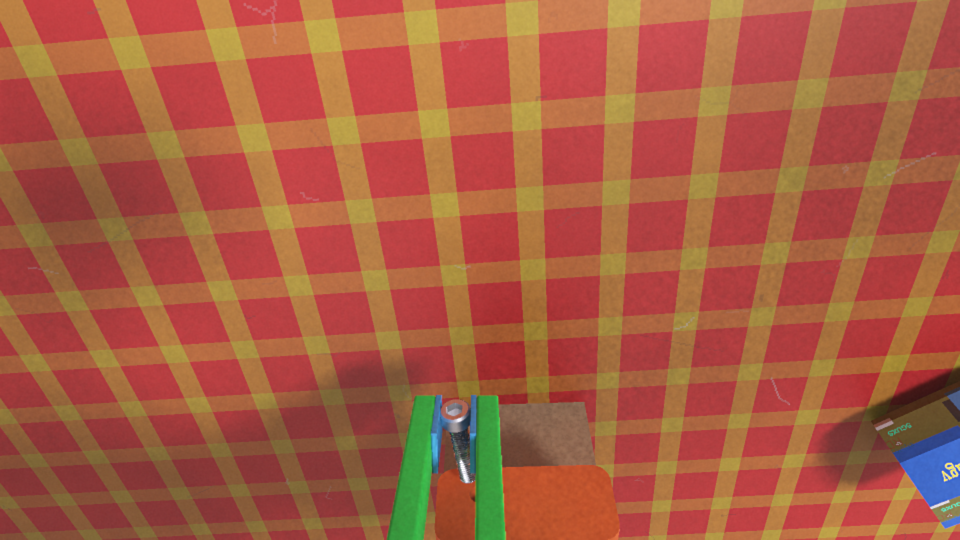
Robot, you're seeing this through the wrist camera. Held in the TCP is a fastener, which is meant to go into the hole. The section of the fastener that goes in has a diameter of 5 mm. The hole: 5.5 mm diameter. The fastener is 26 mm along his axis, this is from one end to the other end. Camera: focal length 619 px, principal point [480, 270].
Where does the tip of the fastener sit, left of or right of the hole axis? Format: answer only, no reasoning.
Left
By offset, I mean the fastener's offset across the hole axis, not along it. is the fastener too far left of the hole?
yes
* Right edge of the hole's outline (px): [489, 492]
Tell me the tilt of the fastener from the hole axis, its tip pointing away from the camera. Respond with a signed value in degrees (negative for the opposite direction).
-1
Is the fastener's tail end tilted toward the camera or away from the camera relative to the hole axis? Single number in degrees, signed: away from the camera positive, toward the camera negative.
+1
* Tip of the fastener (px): [468, 476]
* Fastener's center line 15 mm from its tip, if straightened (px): [465, 438]
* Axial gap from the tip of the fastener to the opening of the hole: 3.5 mm
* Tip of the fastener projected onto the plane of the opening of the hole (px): [469, 484]
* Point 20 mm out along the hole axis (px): [476, 443]
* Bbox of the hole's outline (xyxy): [469, 485, 489, 502]
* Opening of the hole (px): [479, 493]
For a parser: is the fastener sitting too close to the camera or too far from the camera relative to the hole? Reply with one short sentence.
It is too far from the camera.
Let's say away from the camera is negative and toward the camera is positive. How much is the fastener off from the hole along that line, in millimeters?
-3.2 mm
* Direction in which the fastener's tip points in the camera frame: [0.13, 0.82, 0.55]
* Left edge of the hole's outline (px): [469, 494]
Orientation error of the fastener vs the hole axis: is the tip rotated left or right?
Right
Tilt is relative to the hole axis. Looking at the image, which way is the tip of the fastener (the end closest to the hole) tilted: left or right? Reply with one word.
right
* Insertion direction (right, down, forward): [0.04, 0.83, 0.56]
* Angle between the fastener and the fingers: 75°
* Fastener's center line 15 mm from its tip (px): [460, 438]
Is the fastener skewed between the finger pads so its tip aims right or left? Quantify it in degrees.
7° right
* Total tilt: 5°
